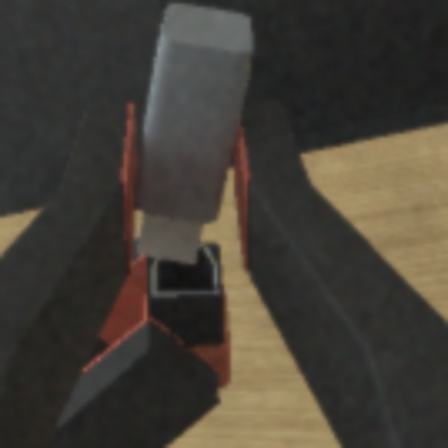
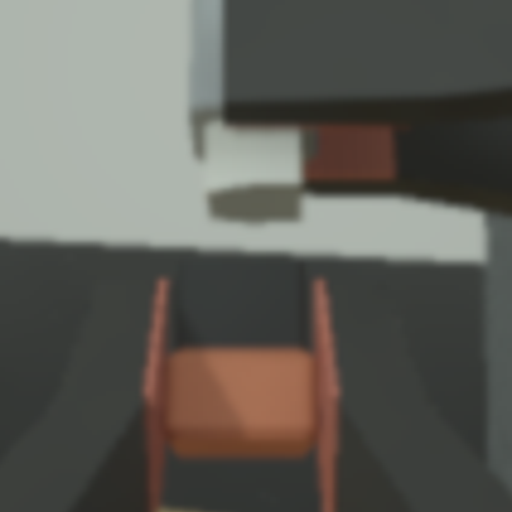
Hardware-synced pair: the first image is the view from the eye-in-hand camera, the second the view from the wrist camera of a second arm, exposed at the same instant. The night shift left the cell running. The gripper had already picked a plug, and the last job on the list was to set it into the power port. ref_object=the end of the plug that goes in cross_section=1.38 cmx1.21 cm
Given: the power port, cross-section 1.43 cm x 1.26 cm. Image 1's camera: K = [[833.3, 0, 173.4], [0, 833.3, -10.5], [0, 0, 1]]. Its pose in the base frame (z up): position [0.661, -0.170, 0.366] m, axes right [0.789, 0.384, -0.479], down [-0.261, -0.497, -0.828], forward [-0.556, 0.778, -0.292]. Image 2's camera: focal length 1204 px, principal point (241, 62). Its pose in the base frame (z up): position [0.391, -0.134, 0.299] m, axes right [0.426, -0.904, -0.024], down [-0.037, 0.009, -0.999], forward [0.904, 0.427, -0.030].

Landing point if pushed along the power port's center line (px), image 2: (254, 269)
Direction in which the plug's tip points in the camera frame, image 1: [-0.16, 0.92, 0.36]
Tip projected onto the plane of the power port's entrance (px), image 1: (169, 275)
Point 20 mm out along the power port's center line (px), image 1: (182, 191)
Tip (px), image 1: (167, 238)
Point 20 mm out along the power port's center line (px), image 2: (241, 146)
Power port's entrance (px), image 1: (184, 269)
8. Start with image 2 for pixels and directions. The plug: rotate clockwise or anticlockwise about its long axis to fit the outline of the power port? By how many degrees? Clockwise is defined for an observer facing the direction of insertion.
Anticlockwise, 4°
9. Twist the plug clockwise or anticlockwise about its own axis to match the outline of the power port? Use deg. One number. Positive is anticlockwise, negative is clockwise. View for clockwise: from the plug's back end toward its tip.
4
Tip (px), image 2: (254, 204)
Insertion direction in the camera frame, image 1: [0.02, 0.93, 0.36]
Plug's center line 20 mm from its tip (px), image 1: (183, 157)
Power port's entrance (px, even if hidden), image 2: (241, 275)
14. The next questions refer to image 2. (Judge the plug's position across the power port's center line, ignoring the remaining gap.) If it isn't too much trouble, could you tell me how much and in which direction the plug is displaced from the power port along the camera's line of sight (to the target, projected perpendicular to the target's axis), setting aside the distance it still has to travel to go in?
3.3 mm toward the camera
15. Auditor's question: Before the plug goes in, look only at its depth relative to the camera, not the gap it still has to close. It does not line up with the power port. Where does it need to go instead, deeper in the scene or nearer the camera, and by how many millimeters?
Deeper in the scene, 3.3 mm
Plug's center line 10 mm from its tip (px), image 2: (254, 146)
